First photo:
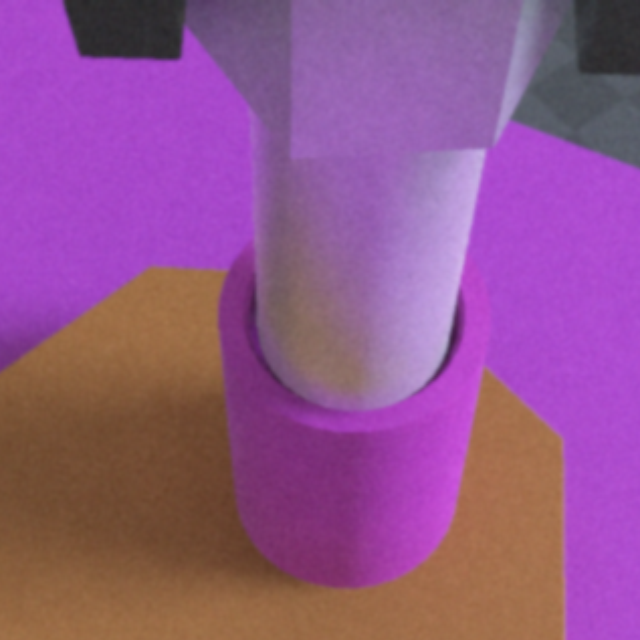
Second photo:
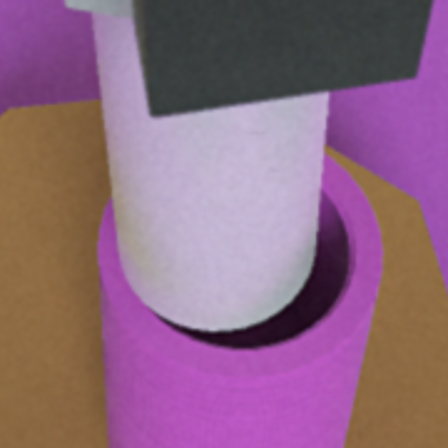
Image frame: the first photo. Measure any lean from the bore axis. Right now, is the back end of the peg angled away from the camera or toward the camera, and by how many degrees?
Toward the camera, 2 degrees

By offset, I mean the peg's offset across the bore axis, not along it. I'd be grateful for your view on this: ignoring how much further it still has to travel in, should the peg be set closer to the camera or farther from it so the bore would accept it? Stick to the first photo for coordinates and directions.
farther
